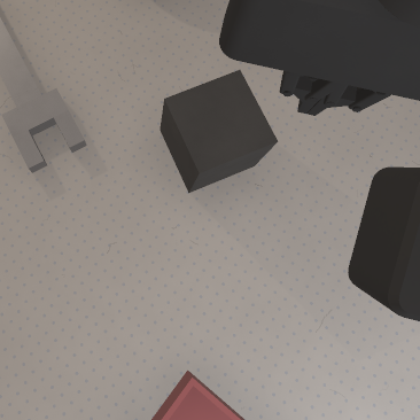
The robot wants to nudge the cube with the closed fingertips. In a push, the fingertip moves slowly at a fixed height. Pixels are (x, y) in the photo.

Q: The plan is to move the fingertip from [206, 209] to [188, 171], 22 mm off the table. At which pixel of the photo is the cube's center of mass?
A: [212, 135]

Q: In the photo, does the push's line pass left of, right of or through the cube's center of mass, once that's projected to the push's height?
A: Left of it

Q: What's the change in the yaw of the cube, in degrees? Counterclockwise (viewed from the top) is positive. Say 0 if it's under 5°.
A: -22
